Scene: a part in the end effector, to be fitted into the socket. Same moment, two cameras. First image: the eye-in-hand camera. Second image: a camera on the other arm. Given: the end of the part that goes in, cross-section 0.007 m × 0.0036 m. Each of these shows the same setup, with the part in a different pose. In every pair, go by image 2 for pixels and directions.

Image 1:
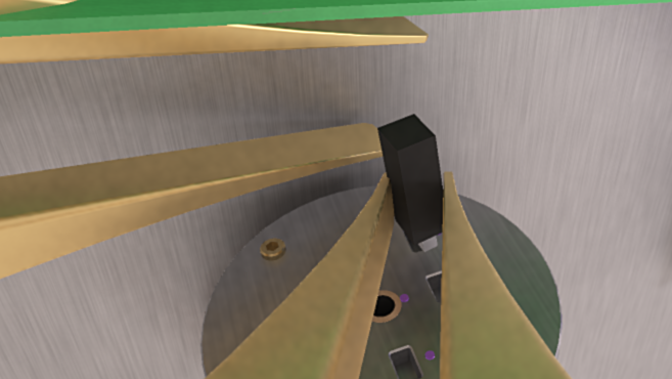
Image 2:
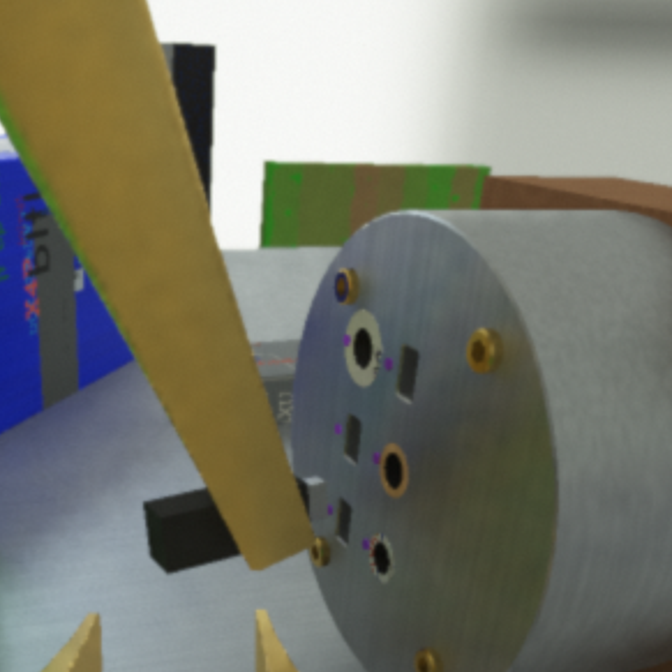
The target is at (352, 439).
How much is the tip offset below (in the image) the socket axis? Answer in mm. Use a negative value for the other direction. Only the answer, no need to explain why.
10

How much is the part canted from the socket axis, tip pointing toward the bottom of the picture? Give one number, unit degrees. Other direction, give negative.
-6

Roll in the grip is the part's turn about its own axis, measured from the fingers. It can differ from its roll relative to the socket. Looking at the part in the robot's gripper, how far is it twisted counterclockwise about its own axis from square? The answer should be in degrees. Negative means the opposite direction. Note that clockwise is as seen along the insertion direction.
28

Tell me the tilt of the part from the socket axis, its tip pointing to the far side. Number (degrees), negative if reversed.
2
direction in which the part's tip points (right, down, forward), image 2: [0.90, -0.23, 0.36]

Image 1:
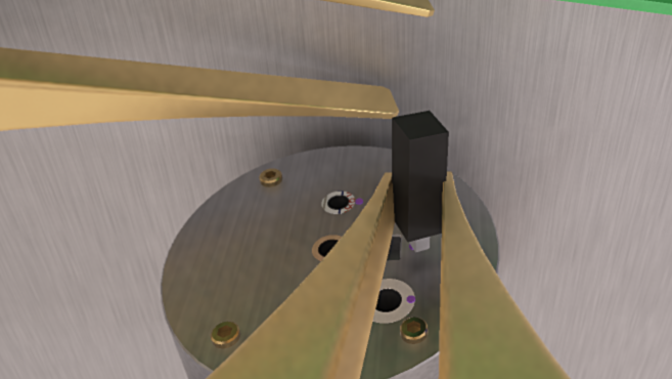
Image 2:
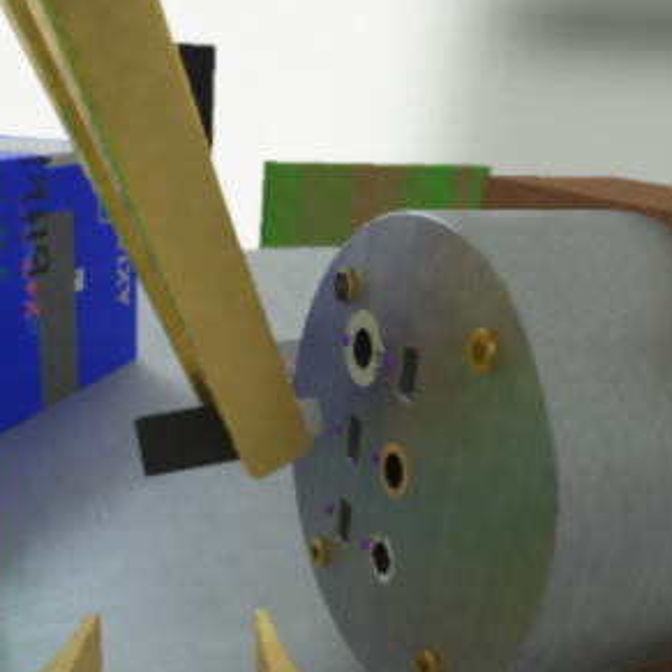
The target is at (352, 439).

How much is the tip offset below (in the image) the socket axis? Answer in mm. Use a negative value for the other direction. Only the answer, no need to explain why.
-5

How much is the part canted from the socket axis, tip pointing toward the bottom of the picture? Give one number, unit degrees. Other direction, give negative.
-5

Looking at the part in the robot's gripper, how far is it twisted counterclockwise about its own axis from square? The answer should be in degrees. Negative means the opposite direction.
25

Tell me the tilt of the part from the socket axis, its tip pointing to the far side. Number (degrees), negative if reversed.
-6
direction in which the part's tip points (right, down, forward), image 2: [0.95, -0.20, 0.24]

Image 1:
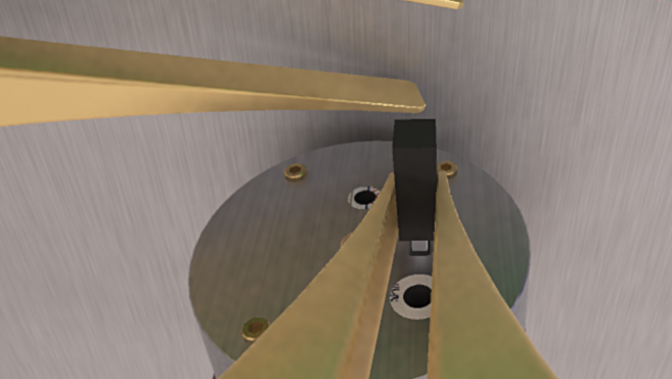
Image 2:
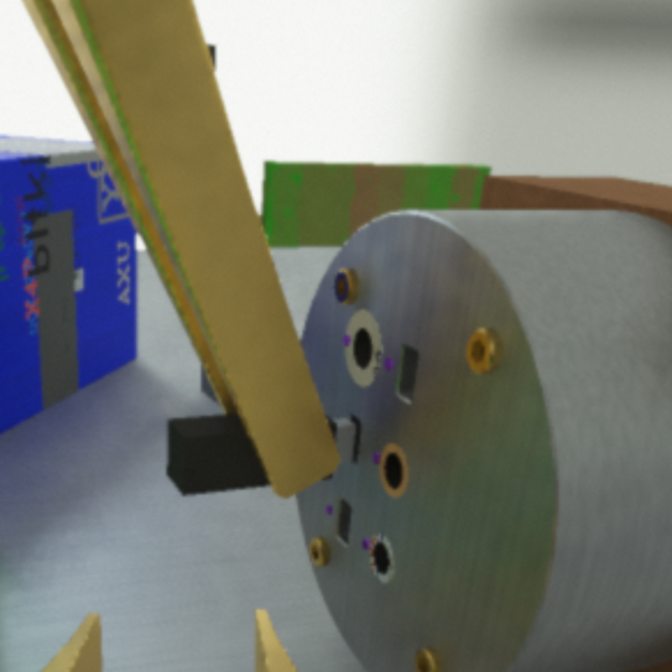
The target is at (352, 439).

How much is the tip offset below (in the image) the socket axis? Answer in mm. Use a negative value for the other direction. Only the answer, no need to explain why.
0

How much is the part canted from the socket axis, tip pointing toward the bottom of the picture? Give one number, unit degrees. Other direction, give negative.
0

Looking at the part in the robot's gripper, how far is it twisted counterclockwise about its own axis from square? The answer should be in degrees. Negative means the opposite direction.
0

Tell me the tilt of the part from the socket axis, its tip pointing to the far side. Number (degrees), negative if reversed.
0
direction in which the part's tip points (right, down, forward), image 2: [0.93, -0.13, 0.34]
